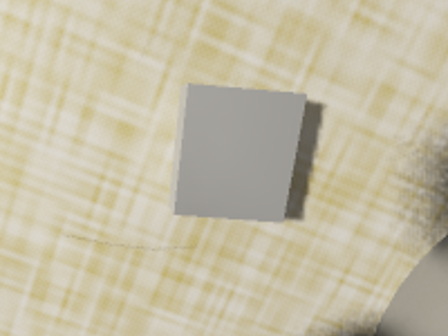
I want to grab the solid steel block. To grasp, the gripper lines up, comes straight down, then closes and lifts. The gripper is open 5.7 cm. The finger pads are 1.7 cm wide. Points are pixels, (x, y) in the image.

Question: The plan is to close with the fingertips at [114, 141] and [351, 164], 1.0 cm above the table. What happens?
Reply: It's held firmly, and lifts cleanly.
